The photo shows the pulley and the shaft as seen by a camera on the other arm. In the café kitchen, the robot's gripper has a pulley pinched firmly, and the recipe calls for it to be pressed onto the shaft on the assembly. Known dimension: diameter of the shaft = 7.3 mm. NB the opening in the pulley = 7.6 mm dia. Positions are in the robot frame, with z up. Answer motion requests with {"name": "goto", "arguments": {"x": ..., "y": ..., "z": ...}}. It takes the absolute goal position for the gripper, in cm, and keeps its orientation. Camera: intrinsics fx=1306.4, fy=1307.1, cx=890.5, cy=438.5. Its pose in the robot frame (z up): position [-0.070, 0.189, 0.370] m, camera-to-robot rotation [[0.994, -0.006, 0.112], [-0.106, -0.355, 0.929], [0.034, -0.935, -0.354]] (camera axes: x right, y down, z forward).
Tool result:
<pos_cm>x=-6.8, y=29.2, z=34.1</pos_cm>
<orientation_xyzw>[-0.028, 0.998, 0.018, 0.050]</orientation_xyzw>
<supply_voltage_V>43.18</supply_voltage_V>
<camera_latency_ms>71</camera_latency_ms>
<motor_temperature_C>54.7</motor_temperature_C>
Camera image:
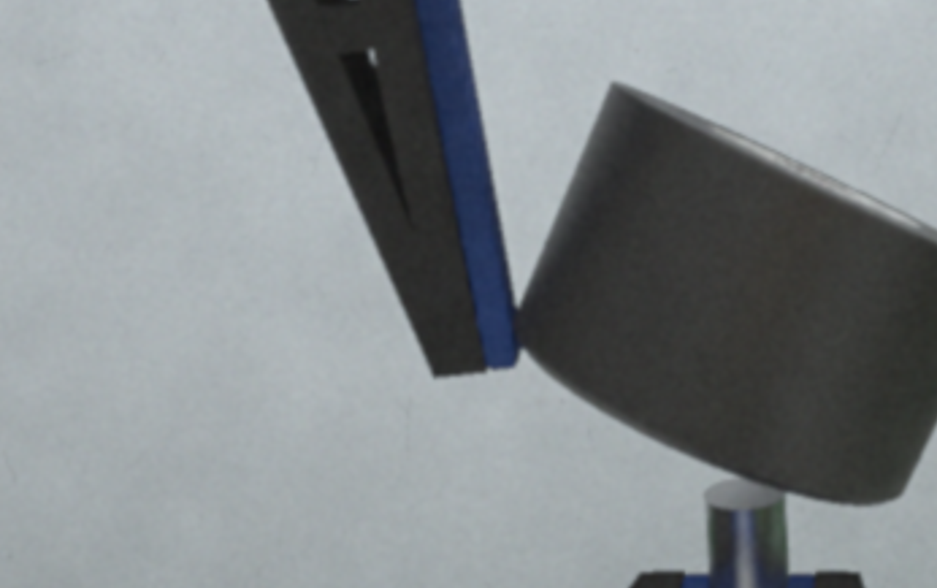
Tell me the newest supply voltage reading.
43.18 V
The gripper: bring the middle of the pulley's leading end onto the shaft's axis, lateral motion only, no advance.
{"name": "goto", "arguments": {"x": -6.6, "y": 29.5, "z": 34.1}}
